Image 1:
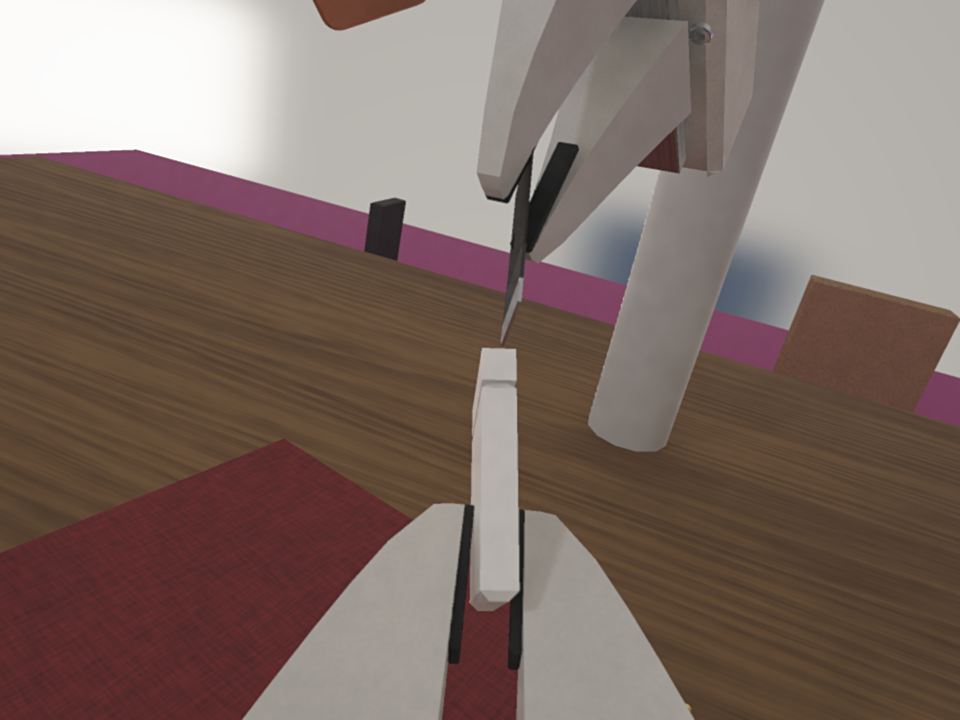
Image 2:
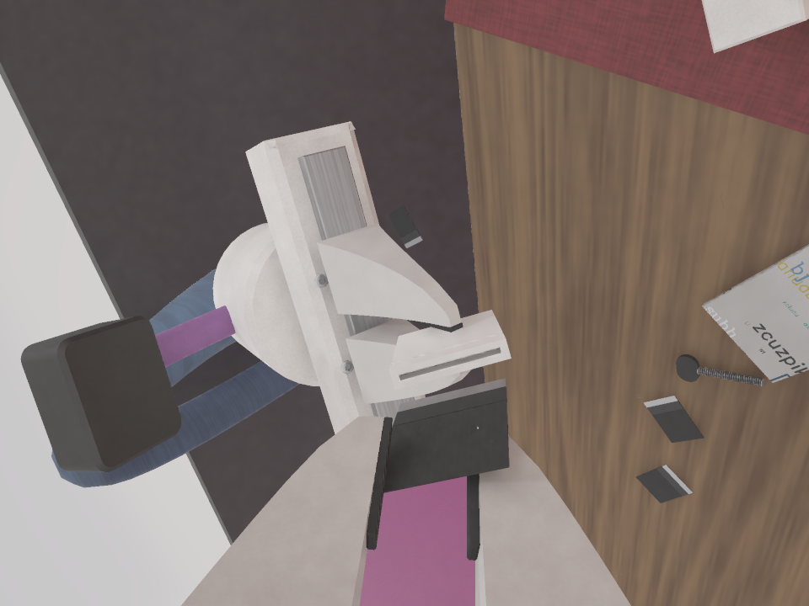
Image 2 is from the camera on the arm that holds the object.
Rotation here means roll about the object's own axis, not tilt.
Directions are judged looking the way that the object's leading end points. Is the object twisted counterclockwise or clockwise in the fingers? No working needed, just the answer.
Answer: counterclockwise
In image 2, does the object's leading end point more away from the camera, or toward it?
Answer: away
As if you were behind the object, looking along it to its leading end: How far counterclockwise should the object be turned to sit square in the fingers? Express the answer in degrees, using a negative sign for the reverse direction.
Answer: -23
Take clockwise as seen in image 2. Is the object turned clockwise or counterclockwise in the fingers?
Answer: counterclockwise
